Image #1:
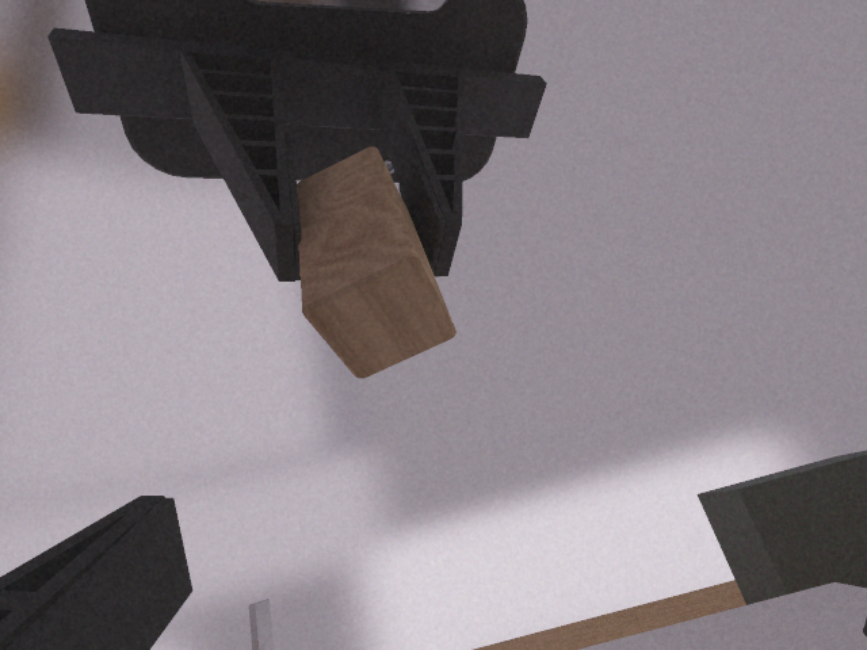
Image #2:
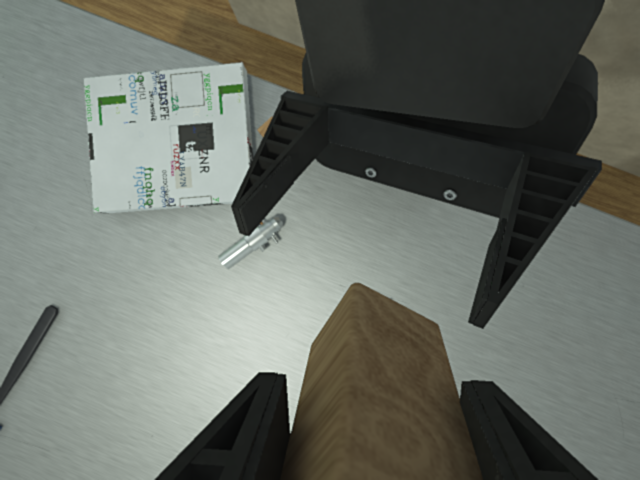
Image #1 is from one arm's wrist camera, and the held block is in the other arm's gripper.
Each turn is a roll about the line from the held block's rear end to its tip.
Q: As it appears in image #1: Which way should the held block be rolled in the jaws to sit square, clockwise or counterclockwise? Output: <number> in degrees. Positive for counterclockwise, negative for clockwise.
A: -30
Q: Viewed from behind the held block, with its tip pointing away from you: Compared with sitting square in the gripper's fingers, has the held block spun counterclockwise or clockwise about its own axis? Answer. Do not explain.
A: clockwise
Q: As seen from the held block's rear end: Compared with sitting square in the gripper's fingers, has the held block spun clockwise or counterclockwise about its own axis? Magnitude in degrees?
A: clockwise, 30 degrees
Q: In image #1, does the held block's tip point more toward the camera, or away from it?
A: toward
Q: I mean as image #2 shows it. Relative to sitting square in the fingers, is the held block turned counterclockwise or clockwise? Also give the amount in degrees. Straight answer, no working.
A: clockwise, 30 degrees
